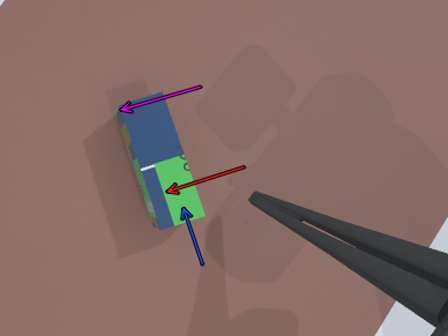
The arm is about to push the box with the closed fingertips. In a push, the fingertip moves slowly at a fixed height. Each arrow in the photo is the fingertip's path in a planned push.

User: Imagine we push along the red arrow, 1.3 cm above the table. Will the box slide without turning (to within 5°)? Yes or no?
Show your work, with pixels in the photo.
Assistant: The push goes from (244, 167) to (168, 191).
In the photo, it goes mostly left.
The center of mass is at (157, 161).
The push's line passes below the center of mass.
Pushing left, below the center of mass, turns it clockwise.
Answer: No
